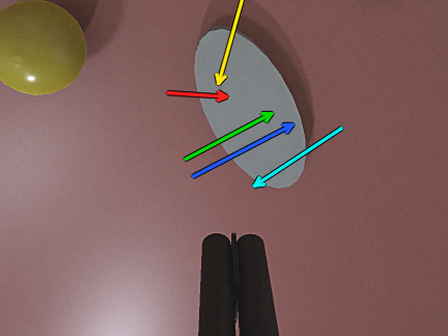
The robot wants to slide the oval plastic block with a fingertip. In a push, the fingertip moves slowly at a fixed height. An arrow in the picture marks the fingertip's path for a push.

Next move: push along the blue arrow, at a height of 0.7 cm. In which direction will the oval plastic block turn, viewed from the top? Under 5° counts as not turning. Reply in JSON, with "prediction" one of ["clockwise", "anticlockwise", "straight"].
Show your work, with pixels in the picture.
The push goes from (193, 176) to (292, 124).
In the picture, it goes mostly right.
The center of mass is at (251, 110).
The push's line passes below the center of mass.
Pushing right, below the center of mass, turns it counterclockwise.
Answer: {"prediction": "anticlockwise"}
